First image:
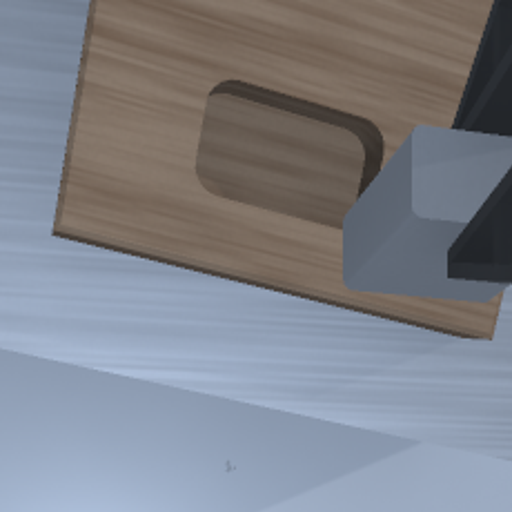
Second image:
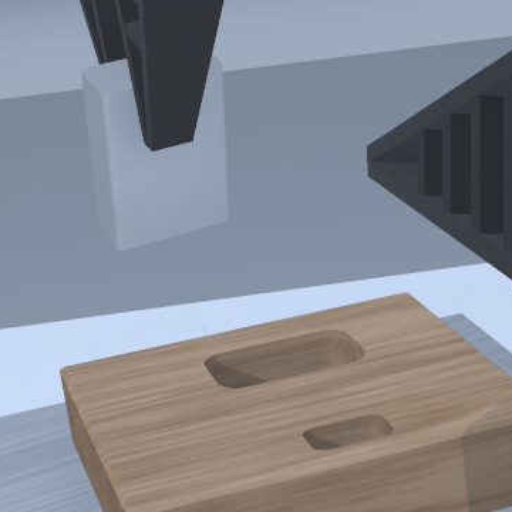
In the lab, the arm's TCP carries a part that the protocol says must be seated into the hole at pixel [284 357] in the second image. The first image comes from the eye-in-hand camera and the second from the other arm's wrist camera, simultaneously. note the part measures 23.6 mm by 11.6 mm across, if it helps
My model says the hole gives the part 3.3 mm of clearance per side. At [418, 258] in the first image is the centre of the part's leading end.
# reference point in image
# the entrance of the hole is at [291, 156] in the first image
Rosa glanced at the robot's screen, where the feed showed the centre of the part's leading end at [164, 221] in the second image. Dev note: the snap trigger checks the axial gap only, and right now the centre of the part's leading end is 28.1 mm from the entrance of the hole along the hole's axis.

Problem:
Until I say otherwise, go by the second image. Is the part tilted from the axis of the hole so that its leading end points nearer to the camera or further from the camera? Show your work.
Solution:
Leading end at [164, 221]
10 mm back along its center line: [160, 176]
If it were straight, that would be at [157, 171]
The difference has a component of 3.6 px nearer to the camera
At about 1.45 px/mm, that's 3.6 / 1.45 = 2.5 mm
Its tail end leans asin(2.5 / 10) = 14° that way, so its leading end points further from the camera
Final answer: further
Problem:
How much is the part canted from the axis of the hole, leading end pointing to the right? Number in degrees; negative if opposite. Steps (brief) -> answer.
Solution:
Leading end at [164, 221]
10 mm back along its center line: [160, 176]
If it were straight, that would be at [157, 171]
The difference has a component of 3.4 px to the right
At about 5.26 px/mm, that's 3.4 / 5.26 = 0.6 mm
Its tail end leans asin(0.6 / 10) = 3° that way, so its leading end points to the left
Final answer: -3
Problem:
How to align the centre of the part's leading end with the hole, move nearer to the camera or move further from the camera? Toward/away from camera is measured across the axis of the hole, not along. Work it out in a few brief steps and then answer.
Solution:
The second image: leading end at [164, 221], hole at [284, 357]
The first image: leading end at [418, 258], hole at [291, 156]
Let g be the gap along the axis, d the offset away from the second image's camera, and s the offset to the right in the second image
s ≈ -19.9 mm
In the second image it looks 29.0 mm out along the axis: 0.92 g + 0.4 d + 0.02 s = 29.0
In the first image it looks 9.5 mm out along the axis: 0.21 g - 0.81 d - 0.54 s = 9.5
Solving: g = 28.1 mm, d = 8.8 mm
Final answer: nearer
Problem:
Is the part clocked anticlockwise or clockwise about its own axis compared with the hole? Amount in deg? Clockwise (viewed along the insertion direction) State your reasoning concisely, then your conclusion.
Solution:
Across its leading end, its midline runs from [107, 237] to [219, 205]
Matched to the hole, that would run from [104, 232] to [222, 210]
So it's rolled about 9° anticlockwise
Final answer: anticlockwise, 9 degrees
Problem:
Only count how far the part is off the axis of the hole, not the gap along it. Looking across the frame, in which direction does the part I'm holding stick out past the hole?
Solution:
To the left.
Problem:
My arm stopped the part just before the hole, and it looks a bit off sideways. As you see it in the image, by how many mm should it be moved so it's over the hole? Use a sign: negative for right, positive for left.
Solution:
-19.9 mm
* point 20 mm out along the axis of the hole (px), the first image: [315, 142]
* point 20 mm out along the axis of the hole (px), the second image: [273, 263]
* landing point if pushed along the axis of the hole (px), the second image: [183, 353]
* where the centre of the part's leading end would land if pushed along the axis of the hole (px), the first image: [373, 264]
